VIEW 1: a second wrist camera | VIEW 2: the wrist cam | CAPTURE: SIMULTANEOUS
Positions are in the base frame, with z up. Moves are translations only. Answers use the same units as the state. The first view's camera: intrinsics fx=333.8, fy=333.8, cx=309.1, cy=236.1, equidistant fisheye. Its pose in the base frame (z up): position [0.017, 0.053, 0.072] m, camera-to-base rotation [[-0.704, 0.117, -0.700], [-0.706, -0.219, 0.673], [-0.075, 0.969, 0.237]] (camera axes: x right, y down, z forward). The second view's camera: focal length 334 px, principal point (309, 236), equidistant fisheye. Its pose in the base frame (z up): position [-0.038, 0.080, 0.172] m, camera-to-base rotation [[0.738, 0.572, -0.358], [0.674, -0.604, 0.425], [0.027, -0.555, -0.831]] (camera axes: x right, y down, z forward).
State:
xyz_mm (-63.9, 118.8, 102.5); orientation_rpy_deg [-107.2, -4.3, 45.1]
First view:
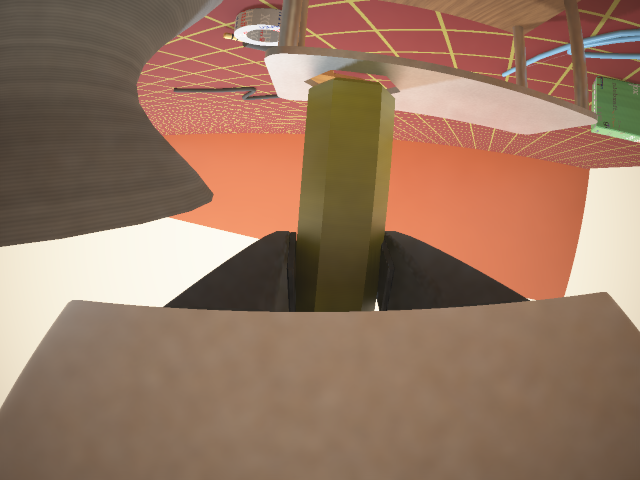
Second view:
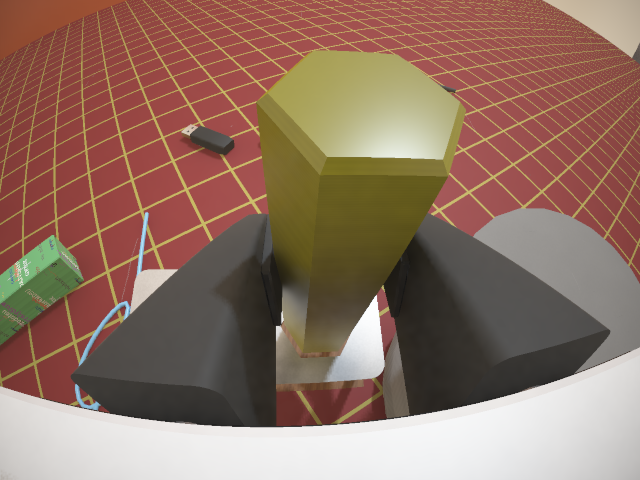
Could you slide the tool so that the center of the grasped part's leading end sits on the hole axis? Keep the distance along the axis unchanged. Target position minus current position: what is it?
(0.1, 0.0, 0.0)

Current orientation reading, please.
[-107.2, -4.3, 45.1]

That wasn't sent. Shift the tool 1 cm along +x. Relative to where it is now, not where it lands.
(10.0, 0.0, 0.0)
